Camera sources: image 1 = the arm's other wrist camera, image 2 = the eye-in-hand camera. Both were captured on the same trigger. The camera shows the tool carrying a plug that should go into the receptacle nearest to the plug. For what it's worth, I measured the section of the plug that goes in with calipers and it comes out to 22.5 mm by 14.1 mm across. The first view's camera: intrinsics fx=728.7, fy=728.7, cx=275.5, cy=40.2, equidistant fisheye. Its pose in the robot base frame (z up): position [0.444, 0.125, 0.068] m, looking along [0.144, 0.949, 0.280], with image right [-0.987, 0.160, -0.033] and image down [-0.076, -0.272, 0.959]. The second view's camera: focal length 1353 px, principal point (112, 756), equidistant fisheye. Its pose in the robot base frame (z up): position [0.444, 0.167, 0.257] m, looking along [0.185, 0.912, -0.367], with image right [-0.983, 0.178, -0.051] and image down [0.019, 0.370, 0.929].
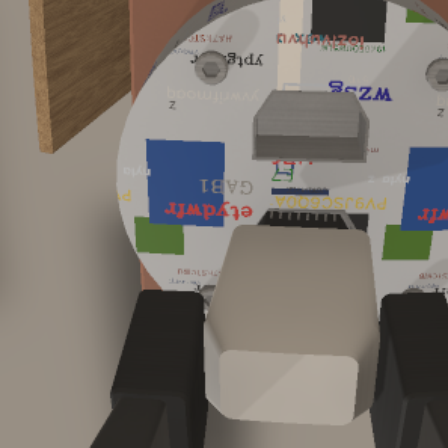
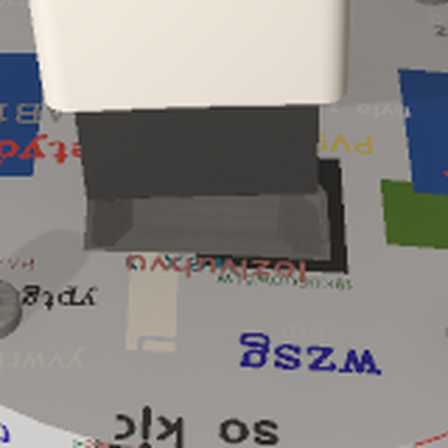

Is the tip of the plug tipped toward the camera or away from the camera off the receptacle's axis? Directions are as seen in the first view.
away
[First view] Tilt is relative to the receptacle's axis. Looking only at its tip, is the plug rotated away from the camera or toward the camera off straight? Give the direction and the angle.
Away from the camera, 7°
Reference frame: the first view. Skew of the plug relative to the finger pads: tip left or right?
right
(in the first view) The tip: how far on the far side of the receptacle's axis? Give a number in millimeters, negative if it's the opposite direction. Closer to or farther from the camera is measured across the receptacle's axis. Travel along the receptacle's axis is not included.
-2
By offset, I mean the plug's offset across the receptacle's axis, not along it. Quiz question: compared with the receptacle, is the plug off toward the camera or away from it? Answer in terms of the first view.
Toward it
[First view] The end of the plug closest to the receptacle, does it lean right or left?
It leans right.
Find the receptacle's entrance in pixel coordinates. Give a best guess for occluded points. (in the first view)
(304, 240)
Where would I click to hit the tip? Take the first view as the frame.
(302, 241)
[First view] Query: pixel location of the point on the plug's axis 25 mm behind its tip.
(296, 297)
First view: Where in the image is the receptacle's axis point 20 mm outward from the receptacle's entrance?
(308, 291)
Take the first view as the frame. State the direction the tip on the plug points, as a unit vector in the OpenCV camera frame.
[0.07, -0.17, 0.98]
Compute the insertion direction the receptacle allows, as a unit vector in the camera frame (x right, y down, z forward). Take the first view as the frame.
[0.00, -0.28, 0.96]
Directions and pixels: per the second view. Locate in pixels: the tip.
(201, 155)
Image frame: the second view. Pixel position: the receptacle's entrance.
(207, 198)
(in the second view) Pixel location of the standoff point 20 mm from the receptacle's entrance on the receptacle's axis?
(215, 48)
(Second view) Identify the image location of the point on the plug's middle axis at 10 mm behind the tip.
(196, 75)
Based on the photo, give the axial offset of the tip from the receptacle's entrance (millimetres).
4 mm
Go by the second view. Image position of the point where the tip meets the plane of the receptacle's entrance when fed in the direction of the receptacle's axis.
(200, 183)
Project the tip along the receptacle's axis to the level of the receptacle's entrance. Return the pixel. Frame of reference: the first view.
(301, 231)
